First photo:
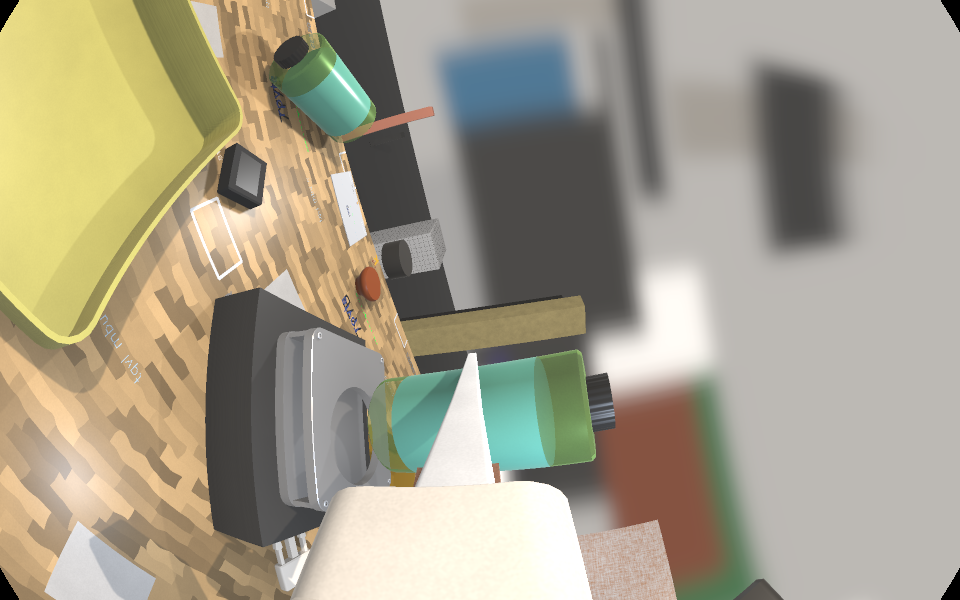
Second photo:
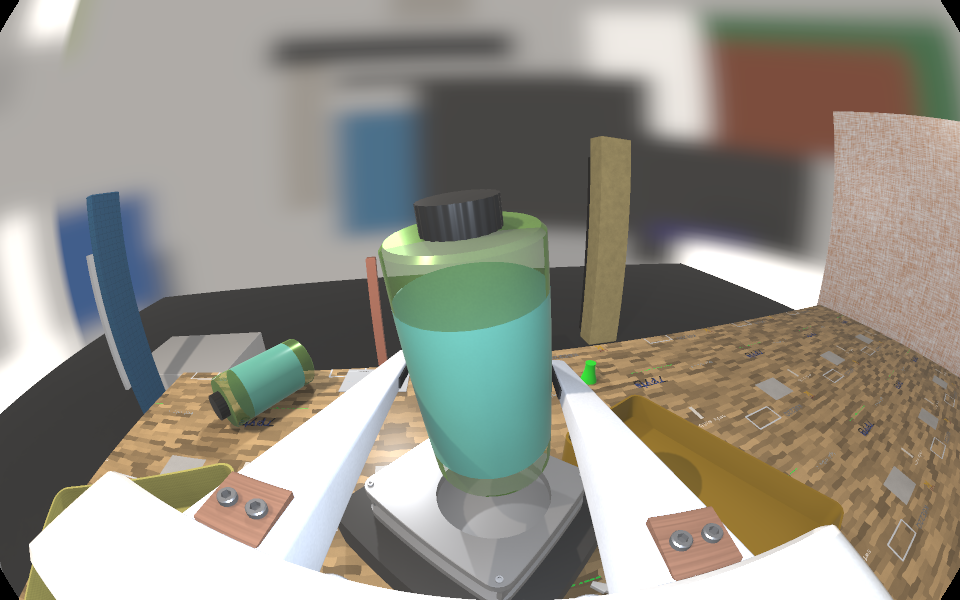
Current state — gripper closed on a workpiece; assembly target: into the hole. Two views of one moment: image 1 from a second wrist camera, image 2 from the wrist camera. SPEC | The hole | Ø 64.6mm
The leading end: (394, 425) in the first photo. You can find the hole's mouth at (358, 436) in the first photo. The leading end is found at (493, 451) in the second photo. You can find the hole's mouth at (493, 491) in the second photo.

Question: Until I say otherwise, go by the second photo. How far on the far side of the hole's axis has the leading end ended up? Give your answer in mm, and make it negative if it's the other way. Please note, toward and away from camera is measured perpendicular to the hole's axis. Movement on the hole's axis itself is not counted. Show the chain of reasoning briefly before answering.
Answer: The second photo: leading end at (493, 451), hole at (493, 491)
The first photo: leading end at (394, 425), hole at (358, 436)
Let g be the gap along the axis, d the offset away from the second photo's camera, and s the offset to the right in the second photo
s ≈ -0.5 mm
In the second photo it looks 22.4 mm out along the axis: 0.63 g + 0.78 d = 22.4
In the first photo it looks 23.6 mm out along the axis: 0.87 g + 0.39 d + 0.31 s = 23.6
Solving: g = 22.6 mm, d = 10.4 mm
Answer: 10.4
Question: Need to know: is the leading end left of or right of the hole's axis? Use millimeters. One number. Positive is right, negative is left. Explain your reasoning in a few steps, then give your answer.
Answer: Leading end at (493, 451), hole at (493, 491)
Gap along the axis ≈ 22.8 mm
Pushed straight in, it lands at (493, 478)
Its miss has a component of 0.9 px left
Scale that way ≈ 1.75 px/mm
Offset = 0.9 / 1.75 = 0.5 mm
Answer: -0.5
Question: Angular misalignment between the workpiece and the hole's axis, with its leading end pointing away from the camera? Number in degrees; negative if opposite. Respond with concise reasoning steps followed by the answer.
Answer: Leading end at (493, 451)
50 mm back along its center line: (483, 383)
If it were straight, that would be at (494, 374)
The difference has a component of 7.2 px closer to the camera
At about 1.15 px/mm, that's 7.2 / 1.15 = 6.3 mm
Its back end leans asin(6.3 / 50) = 7° that way, so its leading end points farther from the camera
Answer: 7
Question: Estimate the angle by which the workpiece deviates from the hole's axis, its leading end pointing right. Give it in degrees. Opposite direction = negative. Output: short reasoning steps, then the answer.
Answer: Leading end at (493, 451)
50 mm back along its center line: (483, 383)
If it were straight, that would be at (494, 374)
The difference has a component of 10.9 px left
At about 2.18 px/mm, that's 10.9 / 2.18 = 5.0 mm
Its back end leans asin(5.0 / 50) = 6° that way, so its leading end points right
Answer: 6
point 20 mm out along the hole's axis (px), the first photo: (386, 435)
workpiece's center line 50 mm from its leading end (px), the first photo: (466, 420)
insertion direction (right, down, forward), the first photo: [-0.98, 0.15, 0.13]
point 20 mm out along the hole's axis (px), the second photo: (494, 468)
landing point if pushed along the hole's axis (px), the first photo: (363, 426)
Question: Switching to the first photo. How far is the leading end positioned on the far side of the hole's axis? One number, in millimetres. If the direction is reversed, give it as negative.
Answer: 7.9
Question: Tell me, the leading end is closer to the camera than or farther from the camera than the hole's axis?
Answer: farther
